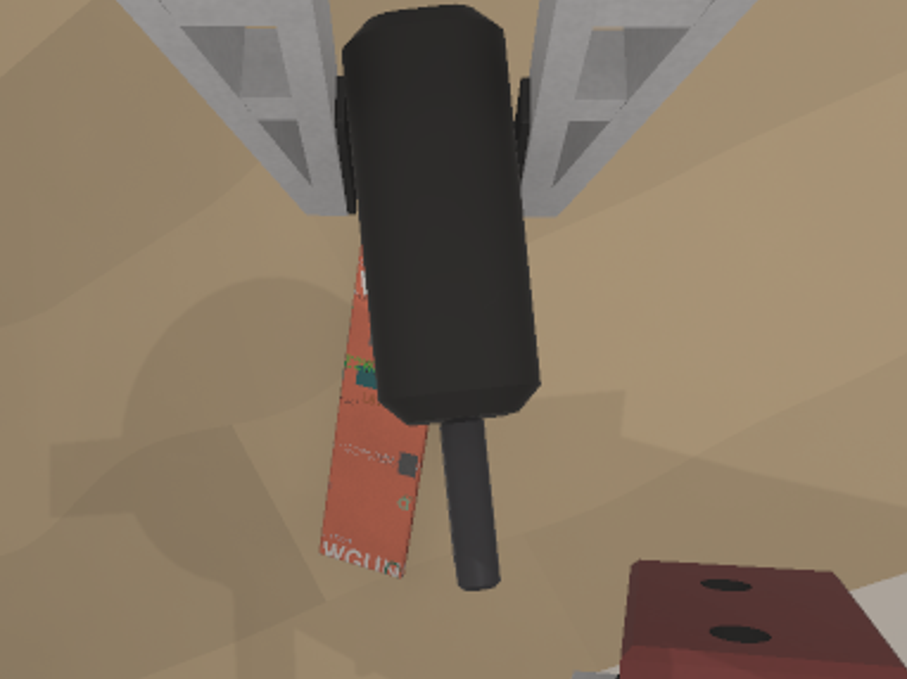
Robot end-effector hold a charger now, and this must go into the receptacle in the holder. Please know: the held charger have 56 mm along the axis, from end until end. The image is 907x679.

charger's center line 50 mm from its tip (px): (427, 119)
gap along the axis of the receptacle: 1.4 mm
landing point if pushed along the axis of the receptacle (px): (475, 587)
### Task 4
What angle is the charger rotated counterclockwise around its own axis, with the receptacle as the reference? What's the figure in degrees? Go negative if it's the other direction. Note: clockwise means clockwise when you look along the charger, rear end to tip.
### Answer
13
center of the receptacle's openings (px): (732, 607)
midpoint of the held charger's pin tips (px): (475, 574)
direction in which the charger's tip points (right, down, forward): [0.10, 0.99, 0.01]
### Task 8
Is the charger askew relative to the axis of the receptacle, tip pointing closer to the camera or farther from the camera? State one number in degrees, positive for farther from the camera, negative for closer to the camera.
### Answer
-5
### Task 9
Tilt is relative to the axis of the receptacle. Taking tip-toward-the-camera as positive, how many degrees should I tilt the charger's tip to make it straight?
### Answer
-5 degrees
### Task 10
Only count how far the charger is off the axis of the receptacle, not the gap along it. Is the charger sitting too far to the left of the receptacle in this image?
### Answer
Yes
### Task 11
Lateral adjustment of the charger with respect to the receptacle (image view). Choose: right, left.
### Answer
Right
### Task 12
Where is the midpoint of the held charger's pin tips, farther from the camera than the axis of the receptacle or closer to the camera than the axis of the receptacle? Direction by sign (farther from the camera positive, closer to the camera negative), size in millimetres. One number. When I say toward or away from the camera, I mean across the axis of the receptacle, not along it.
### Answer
1.9
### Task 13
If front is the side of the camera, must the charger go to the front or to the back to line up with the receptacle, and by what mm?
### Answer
To the front, 1.9 mm.
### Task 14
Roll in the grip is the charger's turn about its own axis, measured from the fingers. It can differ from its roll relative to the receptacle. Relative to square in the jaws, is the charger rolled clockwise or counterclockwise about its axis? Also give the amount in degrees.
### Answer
0°
